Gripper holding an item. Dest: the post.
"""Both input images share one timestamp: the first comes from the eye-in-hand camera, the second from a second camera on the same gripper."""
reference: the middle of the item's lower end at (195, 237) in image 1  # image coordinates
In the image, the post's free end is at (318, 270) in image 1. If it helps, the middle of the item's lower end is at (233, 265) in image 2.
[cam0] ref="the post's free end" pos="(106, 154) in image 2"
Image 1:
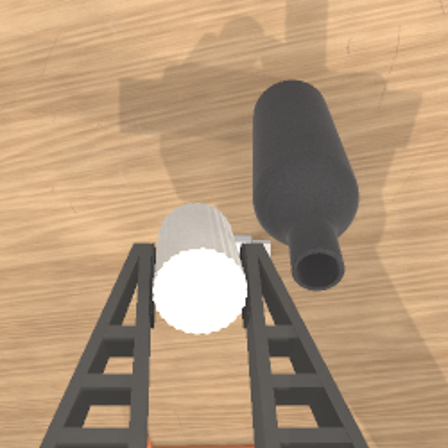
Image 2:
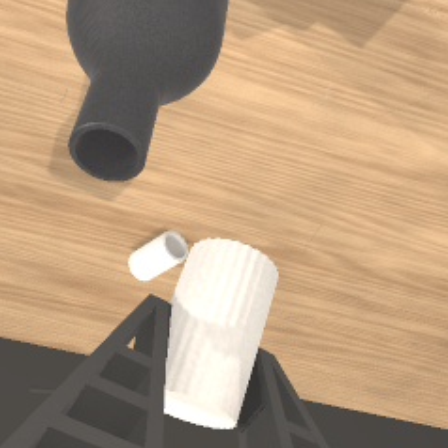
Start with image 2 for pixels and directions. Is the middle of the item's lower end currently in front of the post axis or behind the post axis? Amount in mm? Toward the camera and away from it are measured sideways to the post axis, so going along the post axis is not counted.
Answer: 18.0 mm behind
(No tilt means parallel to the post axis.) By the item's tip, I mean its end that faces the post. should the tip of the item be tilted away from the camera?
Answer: yes
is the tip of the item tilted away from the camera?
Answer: no
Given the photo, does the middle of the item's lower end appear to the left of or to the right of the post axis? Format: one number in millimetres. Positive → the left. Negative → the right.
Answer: -24.5
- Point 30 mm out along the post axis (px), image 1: (335, 365)
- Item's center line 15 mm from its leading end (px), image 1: (197, 263)
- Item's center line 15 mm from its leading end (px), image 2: (209, 337)
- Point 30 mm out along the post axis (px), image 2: (56, 317)
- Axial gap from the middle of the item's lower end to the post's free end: 3.4 mm
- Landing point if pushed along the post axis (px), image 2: (235, 250)
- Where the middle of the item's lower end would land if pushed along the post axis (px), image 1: (196, 230)
